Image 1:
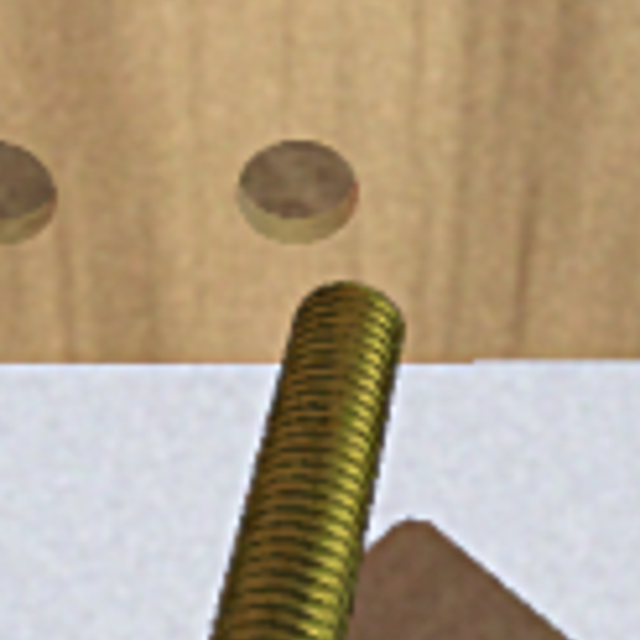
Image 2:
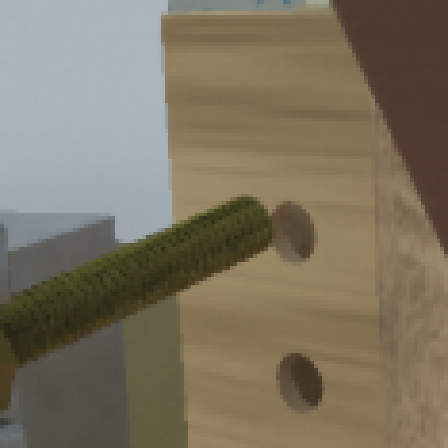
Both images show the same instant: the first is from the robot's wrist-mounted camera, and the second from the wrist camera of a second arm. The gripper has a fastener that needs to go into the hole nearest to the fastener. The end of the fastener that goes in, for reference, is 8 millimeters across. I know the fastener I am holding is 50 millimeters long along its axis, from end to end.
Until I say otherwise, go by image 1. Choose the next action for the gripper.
Tilt the fastener's back end 9° right, pivoting on its leading end. Move the fastener 3.2 mm left and 3.8 mm closer to the camera. Then guide it straight in.
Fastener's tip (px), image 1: (349,326)
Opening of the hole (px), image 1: (297,193)
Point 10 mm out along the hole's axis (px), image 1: (299,274)
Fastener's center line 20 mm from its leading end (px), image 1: (306,515)
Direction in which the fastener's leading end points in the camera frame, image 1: [0.16, -0.68, 0.72]
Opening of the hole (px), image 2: (291,233)
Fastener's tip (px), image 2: (253,223)
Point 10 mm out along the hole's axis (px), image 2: (240,245)
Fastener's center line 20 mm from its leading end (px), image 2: (137,275)
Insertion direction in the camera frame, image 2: [0.62, -0.17, 0.77]
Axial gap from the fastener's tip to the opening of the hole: 10.9 mm
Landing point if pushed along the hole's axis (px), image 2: (310,210)
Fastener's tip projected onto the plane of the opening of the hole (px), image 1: (344,236)
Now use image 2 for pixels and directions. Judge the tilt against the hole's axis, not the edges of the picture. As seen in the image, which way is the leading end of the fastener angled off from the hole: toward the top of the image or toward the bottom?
top
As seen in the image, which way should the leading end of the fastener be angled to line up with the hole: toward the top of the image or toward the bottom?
bottom
